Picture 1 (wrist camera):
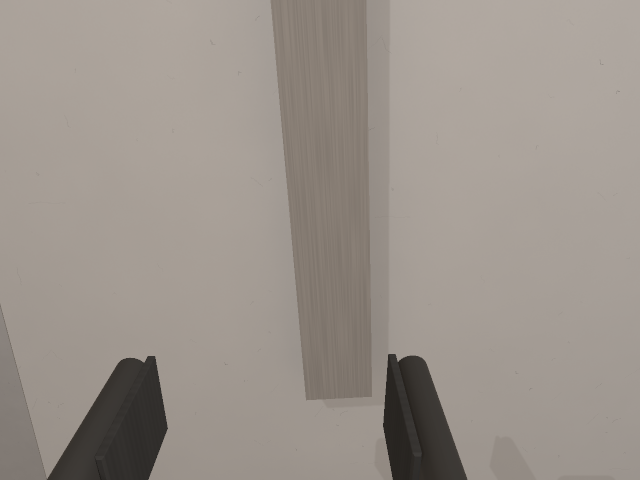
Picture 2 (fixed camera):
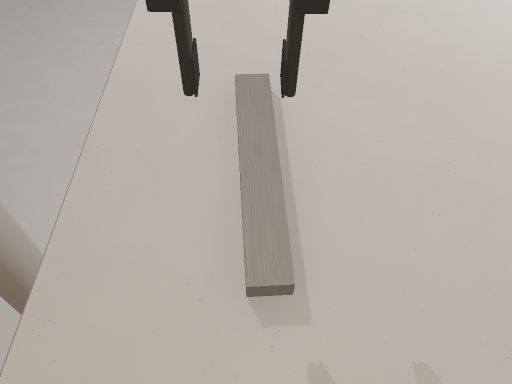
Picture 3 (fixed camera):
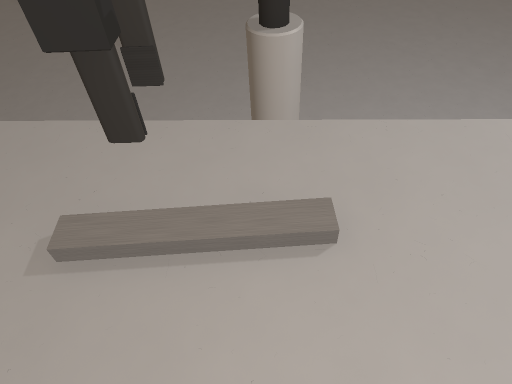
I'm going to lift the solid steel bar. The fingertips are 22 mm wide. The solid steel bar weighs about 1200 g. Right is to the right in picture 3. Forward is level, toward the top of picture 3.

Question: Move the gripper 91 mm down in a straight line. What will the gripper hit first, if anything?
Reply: Nothing
